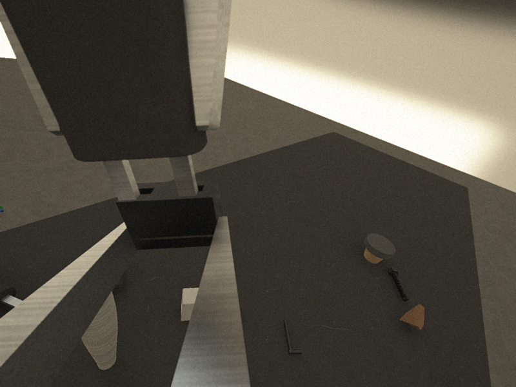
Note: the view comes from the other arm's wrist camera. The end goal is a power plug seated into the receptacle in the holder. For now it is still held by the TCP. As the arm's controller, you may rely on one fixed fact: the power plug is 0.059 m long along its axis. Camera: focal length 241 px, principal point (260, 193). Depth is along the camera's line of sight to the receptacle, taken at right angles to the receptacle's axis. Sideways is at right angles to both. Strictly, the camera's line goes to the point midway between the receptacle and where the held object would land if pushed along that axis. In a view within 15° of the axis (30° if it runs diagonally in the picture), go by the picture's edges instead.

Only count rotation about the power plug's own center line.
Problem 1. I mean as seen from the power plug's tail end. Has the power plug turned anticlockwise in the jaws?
Yes

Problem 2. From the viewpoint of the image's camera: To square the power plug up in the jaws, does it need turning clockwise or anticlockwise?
Clockwise

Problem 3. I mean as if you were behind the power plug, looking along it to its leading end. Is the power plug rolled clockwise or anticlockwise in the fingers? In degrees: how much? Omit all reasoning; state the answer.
Anticlockwise, 5°

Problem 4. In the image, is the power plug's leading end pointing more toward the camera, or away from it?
Away
